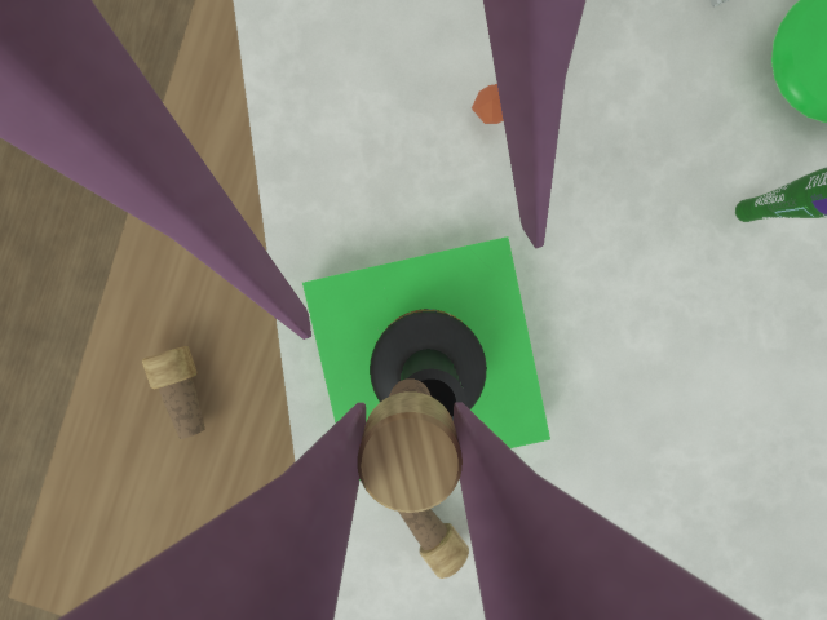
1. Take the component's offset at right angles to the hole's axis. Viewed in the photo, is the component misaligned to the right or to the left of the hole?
Left

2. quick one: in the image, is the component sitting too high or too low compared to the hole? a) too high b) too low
a

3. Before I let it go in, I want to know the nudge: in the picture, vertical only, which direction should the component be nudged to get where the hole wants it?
Down

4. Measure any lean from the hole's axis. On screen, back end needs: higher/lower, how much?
Higher, 3°

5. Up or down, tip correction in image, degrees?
Down 3°
